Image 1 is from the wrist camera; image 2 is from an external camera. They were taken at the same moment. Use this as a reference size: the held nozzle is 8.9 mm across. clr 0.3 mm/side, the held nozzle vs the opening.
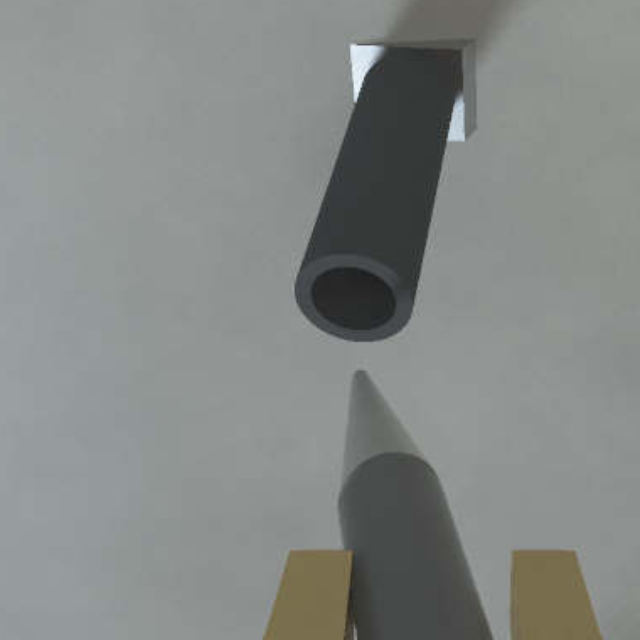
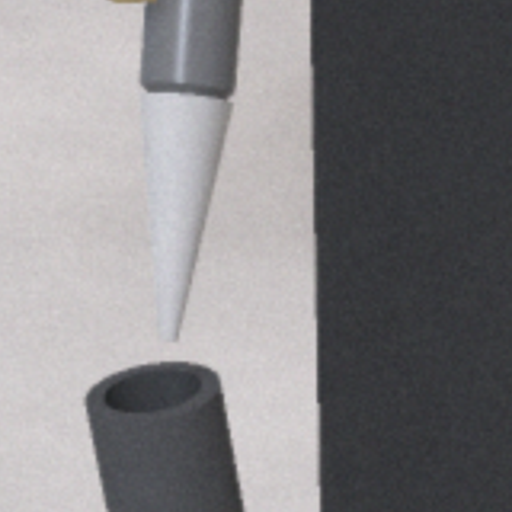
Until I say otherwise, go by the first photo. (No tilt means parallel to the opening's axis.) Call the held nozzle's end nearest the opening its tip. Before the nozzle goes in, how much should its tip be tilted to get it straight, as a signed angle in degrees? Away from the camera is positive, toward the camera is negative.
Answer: -27.4°

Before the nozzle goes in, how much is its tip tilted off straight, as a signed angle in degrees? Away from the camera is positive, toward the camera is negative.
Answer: +27.4°

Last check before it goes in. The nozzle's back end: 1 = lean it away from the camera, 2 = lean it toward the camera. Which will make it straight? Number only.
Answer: 1

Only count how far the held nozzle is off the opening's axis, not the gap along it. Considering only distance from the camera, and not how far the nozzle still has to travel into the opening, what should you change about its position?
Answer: Move it closer to the camera

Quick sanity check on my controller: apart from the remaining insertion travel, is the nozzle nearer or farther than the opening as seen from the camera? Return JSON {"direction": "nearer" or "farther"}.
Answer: {"direction": "farther"}

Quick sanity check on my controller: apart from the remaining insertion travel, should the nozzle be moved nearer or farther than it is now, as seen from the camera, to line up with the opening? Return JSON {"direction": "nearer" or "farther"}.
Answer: {"direction": "nearer"}

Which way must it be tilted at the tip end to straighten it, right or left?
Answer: right

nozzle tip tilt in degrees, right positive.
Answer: -12.2

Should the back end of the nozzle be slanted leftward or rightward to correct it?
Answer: It should be slanted leftward.

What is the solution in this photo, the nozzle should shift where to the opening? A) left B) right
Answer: A

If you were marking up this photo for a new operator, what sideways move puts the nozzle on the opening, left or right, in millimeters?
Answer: Left, 2.7 mm
